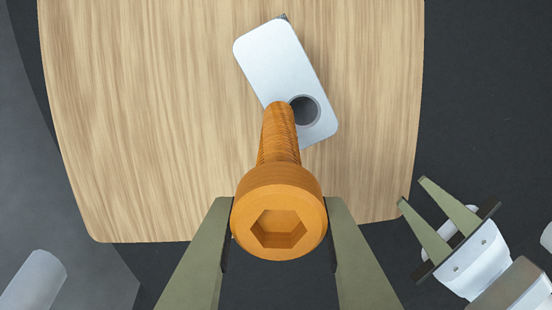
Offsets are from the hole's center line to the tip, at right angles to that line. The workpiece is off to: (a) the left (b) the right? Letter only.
a

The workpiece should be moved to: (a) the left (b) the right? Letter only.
b
